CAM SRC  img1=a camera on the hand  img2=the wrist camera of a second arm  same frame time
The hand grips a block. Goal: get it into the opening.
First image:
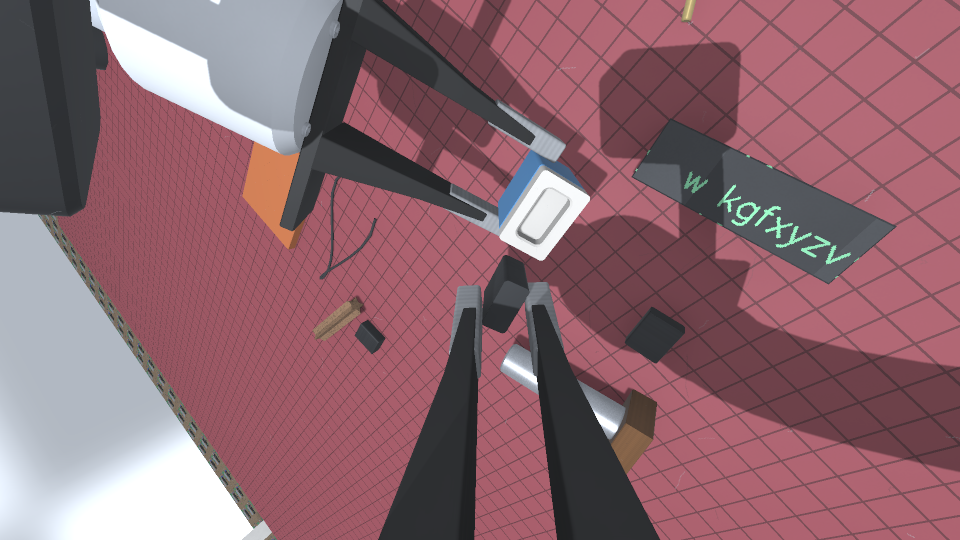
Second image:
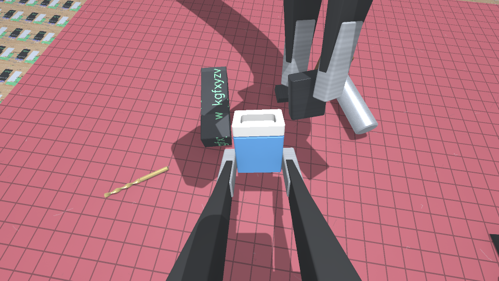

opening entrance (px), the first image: [543, 218]
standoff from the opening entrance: 1.5 mm
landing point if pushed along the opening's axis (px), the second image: [305, 115]
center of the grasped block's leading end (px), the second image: [306, 113]

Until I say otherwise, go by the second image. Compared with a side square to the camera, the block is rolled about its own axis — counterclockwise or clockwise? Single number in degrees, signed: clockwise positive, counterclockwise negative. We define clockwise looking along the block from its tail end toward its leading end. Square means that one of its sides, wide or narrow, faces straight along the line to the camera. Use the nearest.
-18.3
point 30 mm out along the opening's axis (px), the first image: [556, 257]

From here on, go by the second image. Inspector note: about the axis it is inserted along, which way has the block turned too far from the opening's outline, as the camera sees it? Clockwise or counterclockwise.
counterclockwise

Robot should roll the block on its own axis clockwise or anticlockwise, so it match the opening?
clockwise
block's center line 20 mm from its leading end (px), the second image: [307, 82]
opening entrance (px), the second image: [258, 117]

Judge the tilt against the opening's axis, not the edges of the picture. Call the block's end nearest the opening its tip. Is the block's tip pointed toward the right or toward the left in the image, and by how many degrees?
Toward the right, 5.5°

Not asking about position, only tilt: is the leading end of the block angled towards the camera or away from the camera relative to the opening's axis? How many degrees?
away, 5.5 deg

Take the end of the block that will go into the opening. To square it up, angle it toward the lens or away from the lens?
Toward the lens
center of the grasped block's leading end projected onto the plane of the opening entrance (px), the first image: [503, 276]
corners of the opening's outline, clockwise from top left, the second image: [241, 113], [274, 112], [276, 121], [240, 123]
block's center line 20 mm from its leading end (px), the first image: [504, 302]
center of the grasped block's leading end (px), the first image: [503, 278]
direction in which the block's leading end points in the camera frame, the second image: [0.16, 0.74, 0.66]

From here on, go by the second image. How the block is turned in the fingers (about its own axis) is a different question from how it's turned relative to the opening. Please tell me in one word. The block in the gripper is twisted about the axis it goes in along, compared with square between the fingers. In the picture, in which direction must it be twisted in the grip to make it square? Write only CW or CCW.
CCW

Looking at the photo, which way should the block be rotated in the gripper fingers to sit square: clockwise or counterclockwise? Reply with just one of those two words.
counterclockwise
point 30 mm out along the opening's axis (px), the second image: [256, 67]

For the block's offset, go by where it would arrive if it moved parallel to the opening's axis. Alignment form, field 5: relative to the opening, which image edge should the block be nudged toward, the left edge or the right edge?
Left edge
